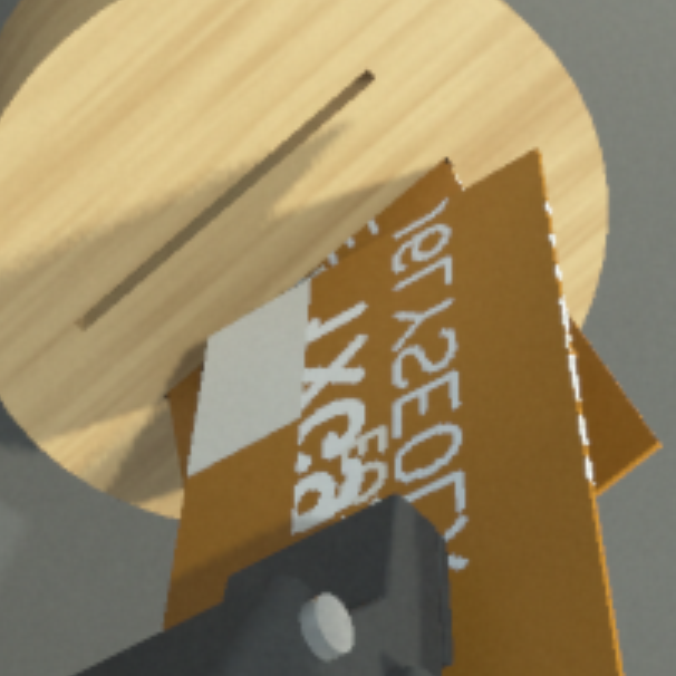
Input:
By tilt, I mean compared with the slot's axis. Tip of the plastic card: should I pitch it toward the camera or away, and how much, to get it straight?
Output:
Away, 6°

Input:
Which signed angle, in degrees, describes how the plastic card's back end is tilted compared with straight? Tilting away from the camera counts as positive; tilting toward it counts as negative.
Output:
+6°

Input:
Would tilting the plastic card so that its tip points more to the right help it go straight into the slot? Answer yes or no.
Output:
no

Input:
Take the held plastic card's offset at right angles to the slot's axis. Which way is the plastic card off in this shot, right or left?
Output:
It's off to the right.

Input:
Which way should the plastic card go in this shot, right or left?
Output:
It should go left.

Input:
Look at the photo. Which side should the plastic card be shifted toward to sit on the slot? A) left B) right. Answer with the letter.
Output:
A

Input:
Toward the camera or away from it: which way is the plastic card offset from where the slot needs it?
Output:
Away
